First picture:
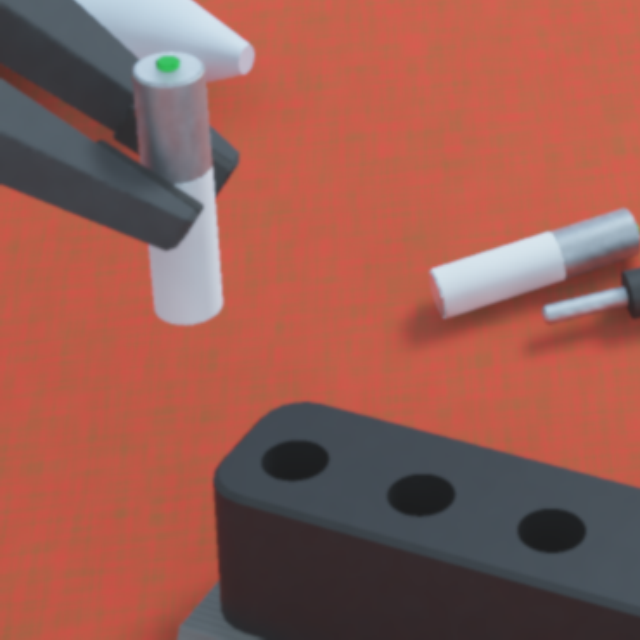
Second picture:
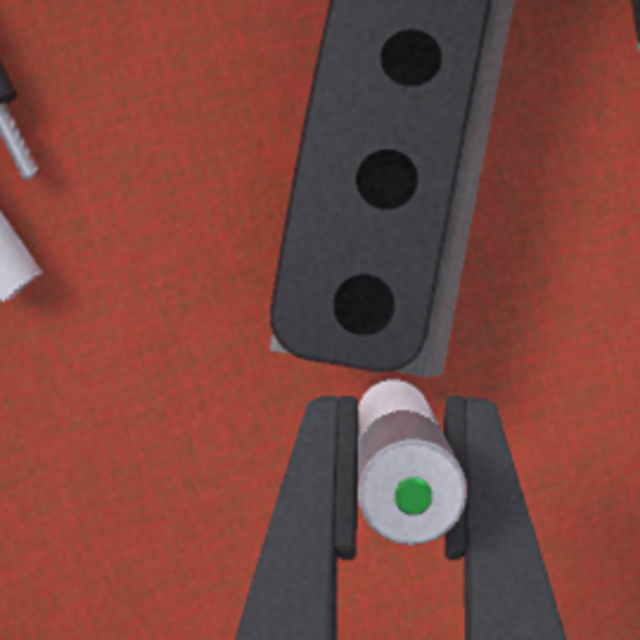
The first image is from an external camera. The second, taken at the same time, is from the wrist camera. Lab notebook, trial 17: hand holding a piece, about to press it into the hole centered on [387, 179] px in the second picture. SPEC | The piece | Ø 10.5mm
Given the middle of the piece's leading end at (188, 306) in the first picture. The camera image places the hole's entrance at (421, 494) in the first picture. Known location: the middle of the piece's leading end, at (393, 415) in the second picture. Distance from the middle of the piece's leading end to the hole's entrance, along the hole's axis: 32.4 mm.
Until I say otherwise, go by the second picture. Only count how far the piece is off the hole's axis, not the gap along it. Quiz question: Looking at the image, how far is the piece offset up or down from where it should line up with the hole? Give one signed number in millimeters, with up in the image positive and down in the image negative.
-37.9 mm

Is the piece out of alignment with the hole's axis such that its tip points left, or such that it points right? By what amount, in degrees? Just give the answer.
3.1° left

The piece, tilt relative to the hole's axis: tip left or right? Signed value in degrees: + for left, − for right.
3.1

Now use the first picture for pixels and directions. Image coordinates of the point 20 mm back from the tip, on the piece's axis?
(179, 202)

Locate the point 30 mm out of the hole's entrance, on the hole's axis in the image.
(421, 345)

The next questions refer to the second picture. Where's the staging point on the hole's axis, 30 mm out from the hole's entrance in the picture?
(383, 158)

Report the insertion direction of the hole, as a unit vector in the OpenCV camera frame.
[-0.06, -0.22, 0.97]

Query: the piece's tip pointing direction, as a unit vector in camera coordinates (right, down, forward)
[-0.11, -0.21, 0.97]

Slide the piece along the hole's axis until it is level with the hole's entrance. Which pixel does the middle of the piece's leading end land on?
(395, 384)

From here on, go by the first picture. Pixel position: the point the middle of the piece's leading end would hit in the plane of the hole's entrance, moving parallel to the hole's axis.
(199, 468)
